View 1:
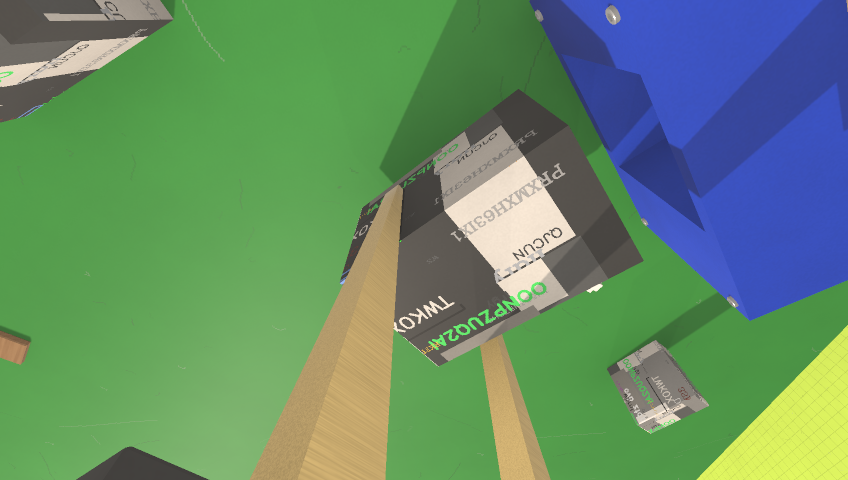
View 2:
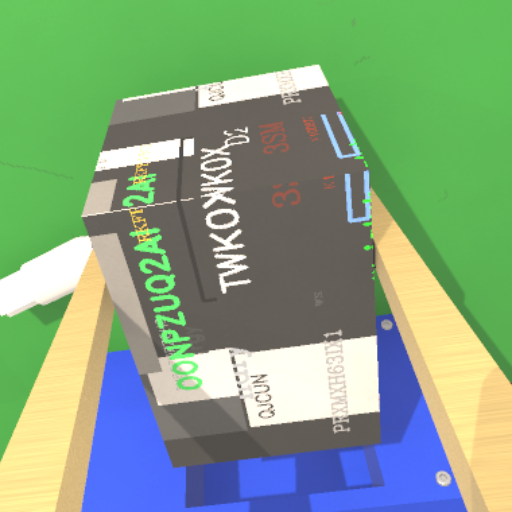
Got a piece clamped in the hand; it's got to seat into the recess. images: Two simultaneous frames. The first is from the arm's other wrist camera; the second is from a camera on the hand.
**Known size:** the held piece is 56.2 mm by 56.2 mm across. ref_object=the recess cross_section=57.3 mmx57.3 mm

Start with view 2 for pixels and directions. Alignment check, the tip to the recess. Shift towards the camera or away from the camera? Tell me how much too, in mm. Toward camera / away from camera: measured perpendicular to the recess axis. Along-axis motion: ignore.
0.0 mm
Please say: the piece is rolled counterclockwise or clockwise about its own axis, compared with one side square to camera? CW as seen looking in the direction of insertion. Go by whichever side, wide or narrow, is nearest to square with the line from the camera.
Clockwise
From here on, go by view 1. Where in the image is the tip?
x=575, y=166
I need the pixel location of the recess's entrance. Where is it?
x=626, y=134
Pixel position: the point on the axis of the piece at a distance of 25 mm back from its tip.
x=515, y=205
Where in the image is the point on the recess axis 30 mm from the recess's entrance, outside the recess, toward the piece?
x=548, y=183
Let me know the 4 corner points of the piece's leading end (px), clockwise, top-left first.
x=518, y=88, x=568, y=125, x=643, y=260, x=579, y=190
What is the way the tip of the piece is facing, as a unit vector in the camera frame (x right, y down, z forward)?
[0.79, -0.53, -0.32]
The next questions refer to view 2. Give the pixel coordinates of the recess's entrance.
x=273, y=411
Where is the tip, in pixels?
x=265, y=372
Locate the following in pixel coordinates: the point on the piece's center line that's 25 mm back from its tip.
x=254, y=314
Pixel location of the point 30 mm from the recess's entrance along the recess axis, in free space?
x=261, y=348
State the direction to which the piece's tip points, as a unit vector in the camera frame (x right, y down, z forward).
[0.18, 0.83, 0.53]
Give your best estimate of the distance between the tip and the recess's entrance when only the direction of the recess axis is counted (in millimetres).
19.1
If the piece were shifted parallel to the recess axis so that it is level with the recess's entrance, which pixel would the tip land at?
x=273, y=411
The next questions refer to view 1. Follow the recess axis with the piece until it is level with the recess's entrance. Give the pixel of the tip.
x=626, y=134
